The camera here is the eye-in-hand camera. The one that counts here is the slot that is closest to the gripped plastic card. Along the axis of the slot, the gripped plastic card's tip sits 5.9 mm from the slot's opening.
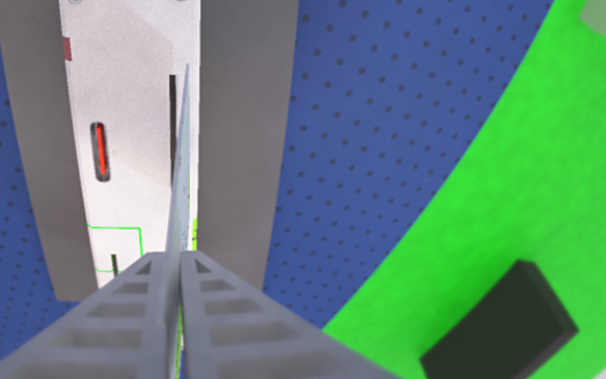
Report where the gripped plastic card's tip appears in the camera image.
(188, 144)
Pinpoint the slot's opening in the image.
(173, 152)
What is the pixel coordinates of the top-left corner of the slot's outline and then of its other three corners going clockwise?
(168, 76), (176, 76), (177, 215), (171, 215)
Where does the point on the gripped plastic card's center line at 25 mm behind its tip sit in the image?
(184, 195)
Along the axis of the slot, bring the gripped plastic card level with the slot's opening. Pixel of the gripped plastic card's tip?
(187, 134)
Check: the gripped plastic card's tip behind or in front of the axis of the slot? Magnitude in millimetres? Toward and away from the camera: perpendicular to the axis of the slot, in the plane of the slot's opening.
7 mm in front
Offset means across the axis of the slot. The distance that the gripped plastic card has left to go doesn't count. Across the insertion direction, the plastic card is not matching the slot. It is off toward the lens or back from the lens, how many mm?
Toward the lens, 7 mm.
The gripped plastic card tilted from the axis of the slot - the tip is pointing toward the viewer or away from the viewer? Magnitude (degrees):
1.4 deg away
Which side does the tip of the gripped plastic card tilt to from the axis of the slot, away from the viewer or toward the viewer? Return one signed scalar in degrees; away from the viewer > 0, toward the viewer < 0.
1.4
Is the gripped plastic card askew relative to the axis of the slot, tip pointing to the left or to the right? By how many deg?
4.0 deg right
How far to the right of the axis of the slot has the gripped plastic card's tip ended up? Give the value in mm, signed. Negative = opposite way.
5
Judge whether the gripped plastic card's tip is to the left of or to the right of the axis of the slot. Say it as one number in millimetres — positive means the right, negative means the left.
5
